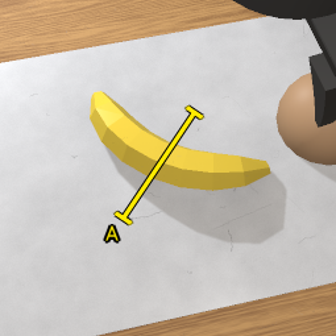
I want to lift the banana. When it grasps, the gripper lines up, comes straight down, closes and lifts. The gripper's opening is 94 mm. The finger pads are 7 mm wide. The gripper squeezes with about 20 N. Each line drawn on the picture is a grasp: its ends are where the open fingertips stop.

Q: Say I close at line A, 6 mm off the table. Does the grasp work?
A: Yes.
